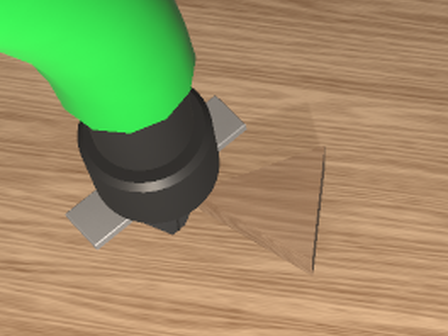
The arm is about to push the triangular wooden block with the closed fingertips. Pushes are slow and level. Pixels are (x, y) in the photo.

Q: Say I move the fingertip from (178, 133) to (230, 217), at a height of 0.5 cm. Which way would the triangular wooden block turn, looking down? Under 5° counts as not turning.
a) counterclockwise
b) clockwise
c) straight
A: a
